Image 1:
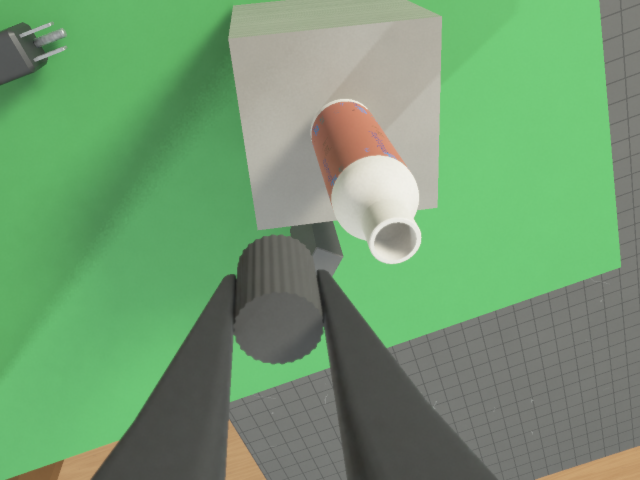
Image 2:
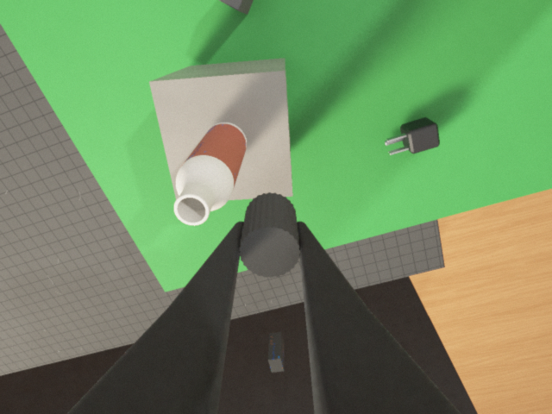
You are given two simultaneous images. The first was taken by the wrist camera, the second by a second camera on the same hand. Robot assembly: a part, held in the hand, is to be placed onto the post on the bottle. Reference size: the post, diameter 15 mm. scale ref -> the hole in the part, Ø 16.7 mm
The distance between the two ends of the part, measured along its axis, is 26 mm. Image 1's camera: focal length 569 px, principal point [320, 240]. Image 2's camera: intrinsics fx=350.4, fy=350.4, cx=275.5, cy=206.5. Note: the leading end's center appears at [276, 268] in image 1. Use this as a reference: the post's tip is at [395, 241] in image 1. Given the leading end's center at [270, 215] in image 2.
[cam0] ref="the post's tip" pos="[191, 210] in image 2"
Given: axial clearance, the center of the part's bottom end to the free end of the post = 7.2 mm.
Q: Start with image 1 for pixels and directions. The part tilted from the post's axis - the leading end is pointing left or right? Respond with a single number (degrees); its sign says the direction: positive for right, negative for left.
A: 1.2
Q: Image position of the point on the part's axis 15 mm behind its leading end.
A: [277, 300]
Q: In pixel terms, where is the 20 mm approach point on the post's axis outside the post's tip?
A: [413, 280]
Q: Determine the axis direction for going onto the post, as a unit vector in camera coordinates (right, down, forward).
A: [-0.11, -0.48, 0.87]
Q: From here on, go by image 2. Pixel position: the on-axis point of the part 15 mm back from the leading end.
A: [270, 235]
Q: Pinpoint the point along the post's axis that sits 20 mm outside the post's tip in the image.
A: [178, 235]
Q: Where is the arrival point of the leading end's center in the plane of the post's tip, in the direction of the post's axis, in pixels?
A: [271, 207]
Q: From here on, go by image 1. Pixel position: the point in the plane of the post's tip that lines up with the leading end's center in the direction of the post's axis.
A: [274, 254]
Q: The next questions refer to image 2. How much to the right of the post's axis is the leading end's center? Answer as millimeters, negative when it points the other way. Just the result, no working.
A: 32
